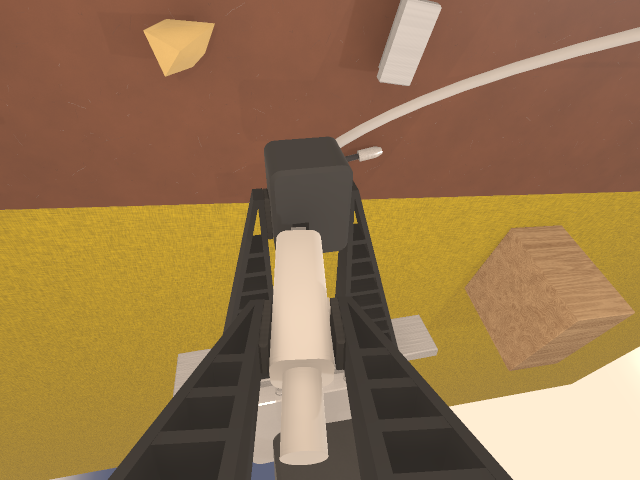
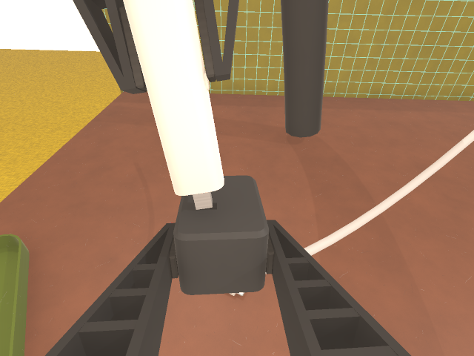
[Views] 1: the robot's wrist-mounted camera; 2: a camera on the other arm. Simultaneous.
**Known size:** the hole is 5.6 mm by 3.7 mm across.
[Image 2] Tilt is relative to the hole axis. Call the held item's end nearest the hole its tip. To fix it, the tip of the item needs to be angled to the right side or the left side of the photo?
It needs to be angled to the left side.
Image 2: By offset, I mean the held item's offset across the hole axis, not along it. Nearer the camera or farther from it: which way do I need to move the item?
Farther from it.
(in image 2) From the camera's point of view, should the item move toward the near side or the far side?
Toward the far side.
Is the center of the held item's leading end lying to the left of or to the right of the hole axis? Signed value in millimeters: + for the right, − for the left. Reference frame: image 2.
-0.9
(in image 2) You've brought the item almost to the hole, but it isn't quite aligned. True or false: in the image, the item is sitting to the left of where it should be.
True
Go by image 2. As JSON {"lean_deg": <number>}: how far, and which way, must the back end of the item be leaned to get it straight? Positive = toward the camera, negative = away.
{"lean_deg": 3.3}
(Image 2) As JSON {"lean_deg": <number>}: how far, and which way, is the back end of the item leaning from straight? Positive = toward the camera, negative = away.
{"lean_deg": -3.3}
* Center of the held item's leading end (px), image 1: (298, 230)
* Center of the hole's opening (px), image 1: (300, 227)
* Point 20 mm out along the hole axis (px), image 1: (312, 269)
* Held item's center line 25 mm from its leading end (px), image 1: (299, 283)
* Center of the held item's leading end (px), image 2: (204, 206)
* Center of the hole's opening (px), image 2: (207, 206)
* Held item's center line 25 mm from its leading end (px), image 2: (186, 124)
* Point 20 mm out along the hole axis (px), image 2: (204, 143)
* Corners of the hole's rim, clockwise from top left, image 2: (199, 203), (217, 202), (216, 209), (198, 209)
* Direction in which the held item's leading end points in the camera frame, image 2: [0.14, 0.90, 0.42]
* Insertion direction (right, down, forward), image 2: [-0.01, 0.89, 0.46]
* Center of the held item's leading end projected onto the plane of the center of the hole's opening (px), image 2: (204, 207)
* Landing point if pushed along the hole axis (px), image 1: (298, 229)
